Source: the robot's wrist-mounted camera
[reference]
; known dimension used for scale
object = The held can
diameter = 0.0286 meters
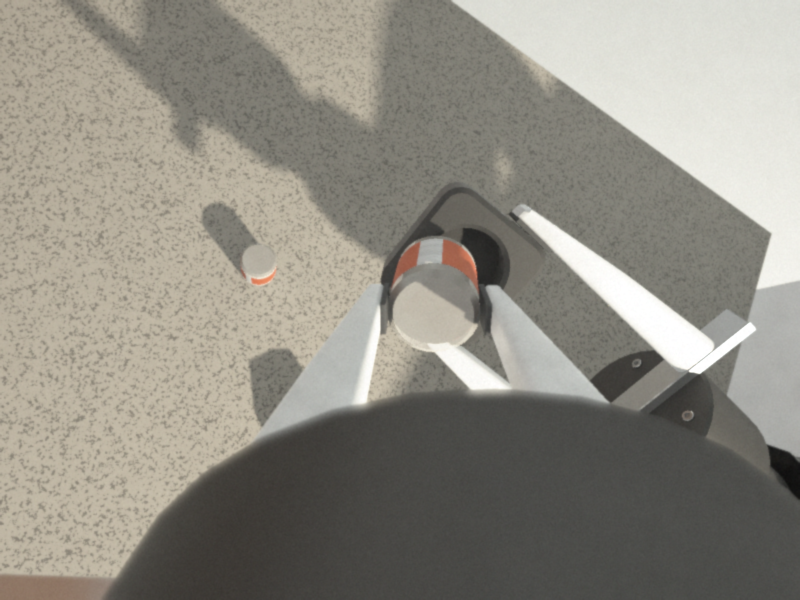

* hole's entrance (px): [464, 269]
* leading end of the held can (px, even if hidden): [436, 271]
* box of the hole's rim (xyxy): [423, 228, 505, 306]
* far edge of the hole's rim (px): [472, 305]
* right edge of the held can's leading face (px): [469, 264]
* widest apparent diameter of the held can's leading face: 67 px
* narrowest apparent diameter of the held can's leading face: 61 px
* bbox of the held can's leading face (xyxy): [403, 239, 470, 301]
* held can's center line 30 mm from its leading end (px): [433, 308]
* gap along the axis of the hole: 2 mm
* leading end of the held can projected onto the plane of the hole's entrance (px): [436, 269]

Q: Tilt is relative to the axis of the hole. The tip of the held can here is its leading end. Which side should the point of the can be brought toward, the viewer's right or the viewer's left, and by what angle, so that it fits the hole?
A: The viewer's left, 5°

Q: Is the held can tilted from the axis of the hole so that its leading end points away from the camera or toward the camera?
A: toward

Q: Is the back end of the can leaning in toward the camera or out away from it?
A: away
